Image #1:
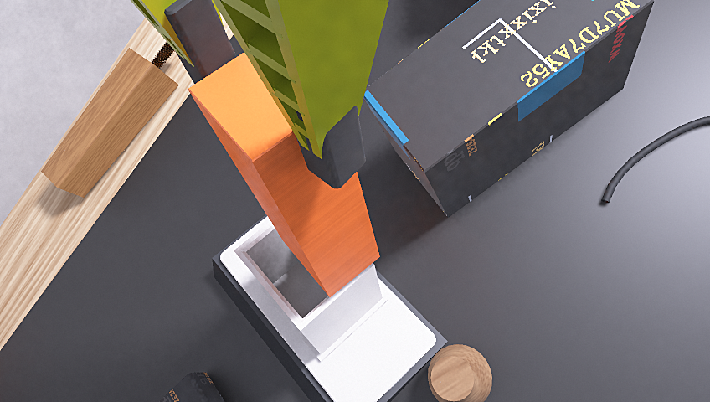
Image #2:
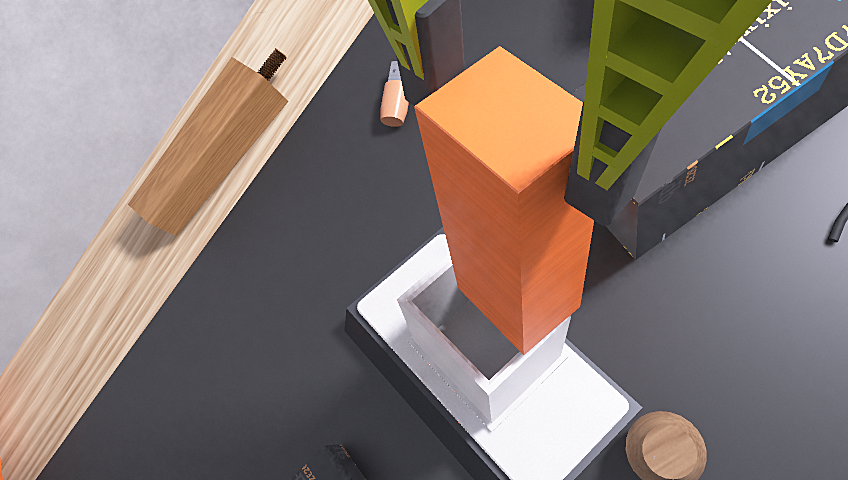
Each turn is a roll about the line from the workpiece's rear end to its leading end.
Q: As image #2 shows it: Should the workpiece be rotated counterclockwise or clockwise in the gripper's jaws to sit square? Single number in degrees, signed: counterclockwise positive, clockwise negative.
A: 9
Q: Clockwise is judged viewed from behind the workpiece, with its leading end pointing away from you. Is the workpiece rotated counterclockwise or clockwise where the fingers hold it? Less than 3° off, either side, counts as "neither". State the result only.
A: clockwise
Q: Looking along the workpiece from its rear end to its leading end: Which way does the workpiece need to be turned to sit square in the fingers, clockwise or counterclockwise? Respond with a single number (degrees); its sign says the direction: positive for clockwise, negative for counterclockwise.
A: -9
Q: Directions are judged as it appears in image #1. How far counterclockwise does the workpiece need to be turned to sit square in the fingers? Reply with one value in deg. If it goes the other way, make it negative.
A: 9
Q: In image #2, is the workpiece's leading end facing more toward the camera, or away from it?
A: away
